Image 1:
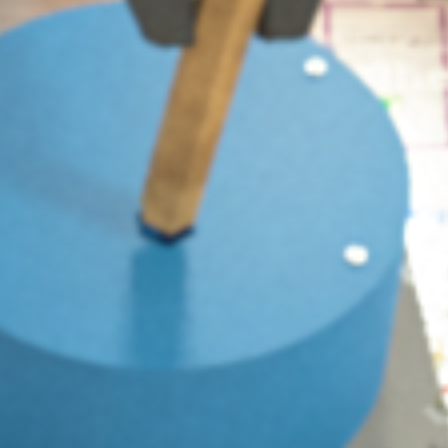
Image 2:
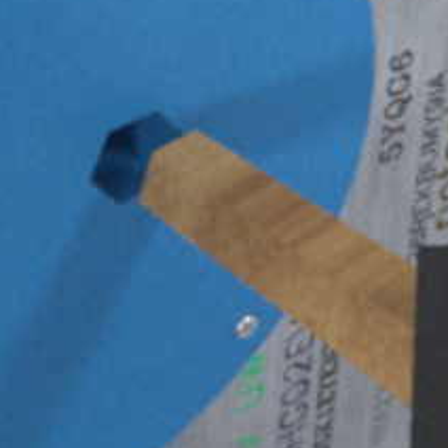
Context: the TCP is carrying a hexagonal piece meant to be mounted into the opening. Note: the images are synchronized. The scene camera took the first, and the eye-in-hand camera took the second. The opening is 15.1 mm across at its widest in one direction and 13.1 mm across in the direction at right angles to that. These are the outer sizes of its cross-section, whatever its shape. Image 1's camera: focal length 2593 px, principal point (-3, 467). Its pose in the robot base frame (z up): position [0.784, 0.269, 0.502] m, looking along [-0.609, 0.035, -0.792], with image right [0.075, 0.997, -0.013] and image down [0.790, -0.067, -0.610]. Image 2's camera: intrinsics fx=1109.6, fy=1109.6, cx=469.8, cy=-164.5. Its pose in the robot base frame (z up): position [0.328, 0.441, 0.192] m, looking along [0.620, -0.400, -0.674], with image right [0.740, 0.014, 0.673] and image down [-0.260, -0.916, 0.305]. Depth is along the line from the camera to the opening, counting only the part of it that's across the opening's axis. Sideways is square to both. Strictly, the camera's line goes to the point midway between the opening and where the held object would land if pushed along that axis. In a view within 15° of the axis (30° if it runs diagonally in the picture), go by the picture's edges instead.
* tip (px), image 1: (167, 209)
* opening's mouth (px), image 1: (165, 223)
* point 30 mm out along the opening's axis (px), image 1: (170, 131)
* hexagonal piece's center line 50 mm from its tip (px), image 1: (211, 58)
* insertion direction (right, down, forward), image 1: [0.01, 0.61, 0.79]
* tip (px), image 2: (181, 177)
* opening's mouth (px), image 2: (138, 157)
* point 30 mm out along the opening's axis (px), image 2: (248, 275)
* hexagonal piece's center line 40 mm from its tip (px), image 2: (362, 301)
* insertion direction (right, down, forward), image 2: [-0.67, -0.30, 0.67]
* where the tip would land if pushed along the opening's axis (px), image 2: (155, 150)
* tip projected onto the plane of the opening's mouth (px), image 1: (165, 232)
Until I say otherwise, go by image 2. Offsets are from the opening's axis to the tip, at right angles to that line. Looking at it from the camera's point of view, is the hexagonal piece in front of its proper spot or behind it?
behind
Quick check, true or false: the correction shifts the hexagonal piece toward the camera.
True
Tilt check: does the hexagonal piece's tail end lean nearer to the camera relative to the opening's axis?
yes
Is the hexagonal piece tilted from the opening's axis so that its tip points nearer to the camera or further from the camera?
further
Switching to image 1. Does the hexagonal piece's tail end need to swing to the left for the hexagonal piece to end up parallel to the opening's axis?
yes
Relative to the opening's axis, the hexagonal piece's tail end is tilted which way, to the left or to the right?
right
